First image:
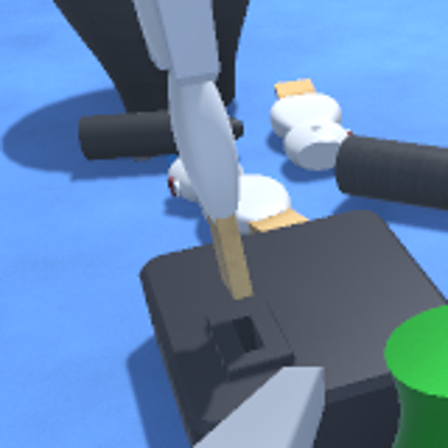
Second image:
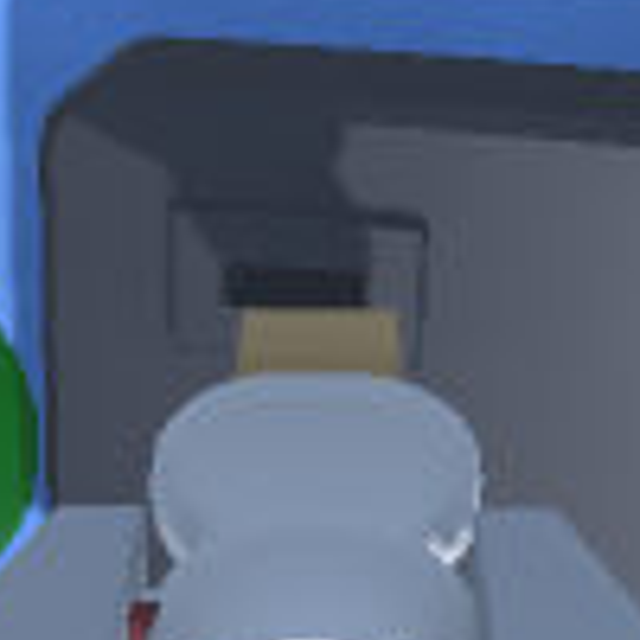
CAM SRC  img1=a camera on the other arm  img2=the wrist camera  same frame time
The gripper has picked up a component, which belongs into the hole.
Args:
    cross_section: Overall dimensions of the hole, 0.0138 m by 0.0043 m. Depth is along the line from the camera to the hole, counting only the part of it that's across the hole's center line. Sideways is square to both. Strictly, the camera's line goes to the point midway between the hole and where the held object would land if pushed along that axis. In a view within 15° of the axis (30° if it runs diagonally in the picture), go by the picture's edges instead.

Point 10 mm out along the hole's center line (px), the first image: [240, 294]
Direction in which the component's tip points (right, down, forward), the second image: [0.01, -0.39, 0.92]
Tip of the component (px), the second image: [319, 329]
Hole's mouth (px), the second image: [294, 289]
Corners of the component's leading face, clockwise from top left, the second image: [247, 309], [392, 310], [391, 350], [247, 348]
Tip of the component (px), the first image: [237, 288]
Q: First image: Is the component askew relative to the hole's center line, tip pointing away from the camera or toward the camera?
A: Toward
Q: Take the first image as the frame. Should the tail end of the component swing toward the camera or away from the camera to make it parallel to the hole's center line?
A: Toward
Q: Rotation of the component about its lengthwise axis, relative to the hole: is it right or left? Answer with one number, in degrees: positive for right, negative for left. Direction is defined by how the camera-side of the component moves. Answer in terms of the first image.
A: 0.8
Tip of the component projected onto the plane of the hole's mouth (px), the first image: [244, 323]
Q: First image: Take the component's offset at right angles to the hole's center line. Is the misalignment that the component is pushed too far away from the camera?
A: Yes
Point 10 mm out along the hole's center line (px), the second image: [271, 326]
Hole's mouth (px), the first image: [248, 333]
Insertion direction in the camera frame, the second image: [0.20, -0.38, 0.90]
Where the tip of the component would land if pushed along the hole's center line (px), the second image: [339, 296]
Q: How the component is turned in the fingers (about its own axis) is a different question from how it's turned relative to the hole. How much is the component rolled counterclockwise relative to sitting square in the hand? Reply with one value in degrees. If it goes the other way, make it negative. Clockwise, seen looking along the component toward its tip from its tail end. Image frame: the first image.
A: -0.1
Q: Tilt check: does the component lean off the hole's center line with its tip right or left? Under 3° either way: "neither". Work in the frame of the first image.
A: neither
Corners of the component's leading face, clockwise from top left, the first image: [223, 281], [240, 277], [252, 295], [234, 299]
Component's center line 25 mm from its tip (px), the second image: [317, 442]
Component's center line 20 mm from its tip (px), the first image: [217, 198]
